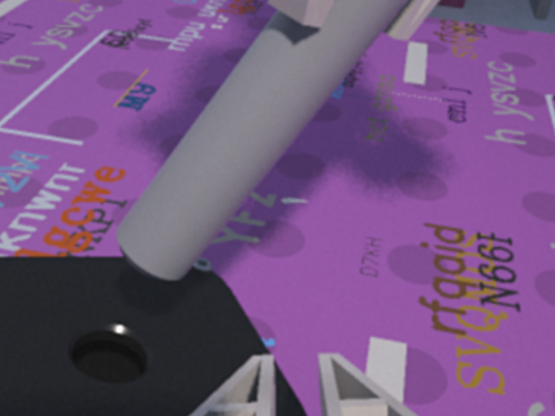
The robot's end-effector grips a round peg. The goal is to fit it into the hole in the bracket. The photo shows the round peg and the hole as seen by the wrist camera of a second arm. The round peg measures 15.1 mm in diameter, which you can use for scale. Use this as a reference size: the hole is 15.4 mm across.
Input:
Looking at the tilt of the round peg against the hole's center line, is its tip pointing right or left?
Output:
left

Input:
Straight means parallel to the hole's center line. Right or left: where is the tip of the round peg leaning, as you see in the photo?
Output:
left

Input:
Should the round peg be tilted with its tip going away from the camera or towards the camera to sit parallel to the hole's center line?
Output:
away

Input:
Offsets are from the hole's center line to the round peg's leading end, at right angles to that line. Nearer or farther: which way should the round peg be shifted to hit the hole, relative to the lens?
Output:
Farther

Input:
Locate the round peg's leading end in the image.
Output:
[146, 258]

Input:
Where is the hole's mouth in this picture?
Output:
[111, 352]

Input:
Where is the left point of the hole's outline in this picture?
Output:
[73, 343]

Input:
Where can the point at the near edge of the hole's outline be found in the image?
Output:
[103, 378]

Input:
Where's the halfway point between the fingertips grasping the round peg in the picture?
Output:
[342, 23]

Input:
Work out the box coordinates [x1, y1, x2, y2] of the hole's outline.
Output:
[72, 326, 148, 380]

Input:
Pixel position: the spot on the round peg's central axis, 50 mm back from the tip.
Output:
[316, 38]

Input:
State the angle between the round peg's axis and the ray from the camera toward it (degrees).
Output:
62°

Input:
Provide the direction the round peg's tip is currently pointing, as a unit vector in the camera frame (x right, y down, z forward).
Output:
[-0.61, 0.72, 0.33]

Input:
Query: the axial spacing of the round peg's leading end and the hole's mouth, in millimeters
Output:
25.4 mm

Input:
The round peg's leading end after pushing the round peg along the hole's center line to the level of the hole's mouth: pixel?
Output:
[116, 357]
